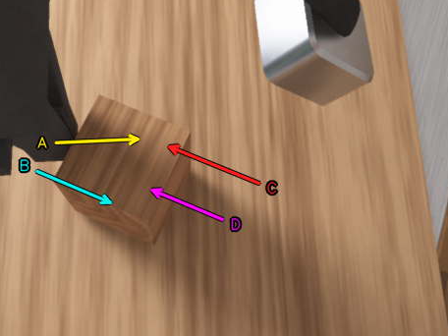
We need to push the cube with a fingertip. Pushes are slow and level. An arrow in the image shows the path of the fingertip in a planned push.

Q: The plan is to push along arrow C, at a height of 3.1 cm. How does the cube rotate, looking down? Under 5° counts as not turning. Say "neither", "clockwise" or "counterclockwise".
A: counterclockwise
